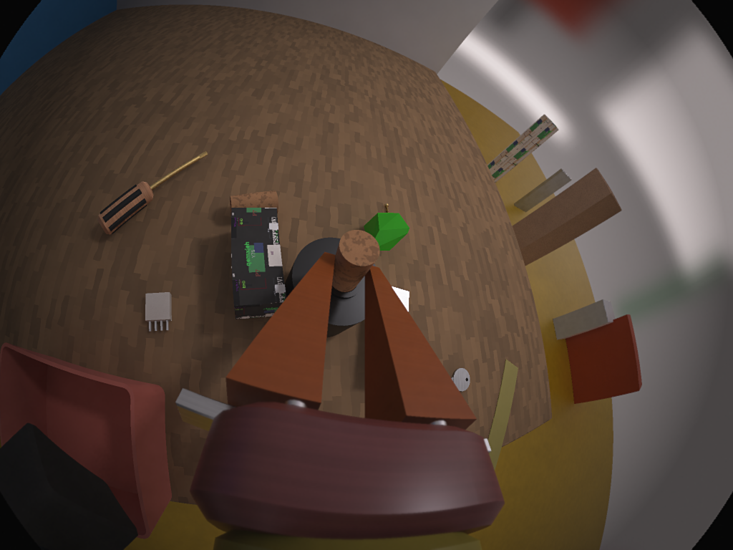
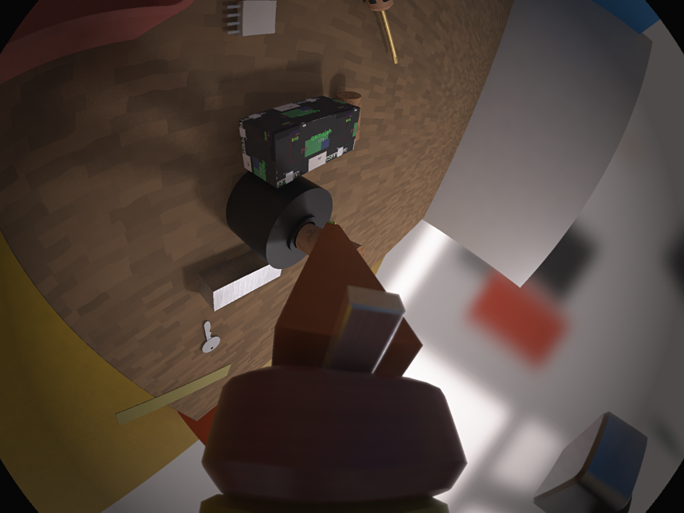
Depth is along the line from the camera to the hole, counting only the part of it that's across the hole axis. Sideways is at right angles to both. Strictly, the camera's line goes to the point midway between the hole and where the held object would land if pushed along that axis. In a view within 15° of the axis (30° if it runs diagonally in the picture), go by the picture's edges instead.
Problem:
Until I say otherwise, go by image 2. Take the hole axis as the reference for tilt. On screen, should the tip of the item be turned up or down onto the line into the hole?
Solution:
up
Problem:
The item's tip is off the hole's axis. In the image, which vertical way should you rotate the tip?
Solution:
Up
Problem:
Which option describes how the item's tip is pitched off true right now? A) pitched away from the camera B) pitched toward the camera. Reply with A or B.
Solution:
A
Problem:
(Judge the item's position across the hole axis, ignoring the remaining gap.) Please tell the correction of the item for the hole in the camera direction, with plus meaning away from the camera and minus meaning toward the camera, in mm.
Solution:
+1.4 mm
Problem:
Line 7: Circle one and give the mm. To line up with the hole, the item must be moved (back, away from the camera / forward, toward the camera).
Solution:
Back, away from the camera, 1.4 mm
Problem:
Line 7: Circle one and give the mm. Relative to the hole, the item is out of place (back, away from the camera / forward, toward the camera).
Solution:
Forward, toward the camera, 1.4 mm
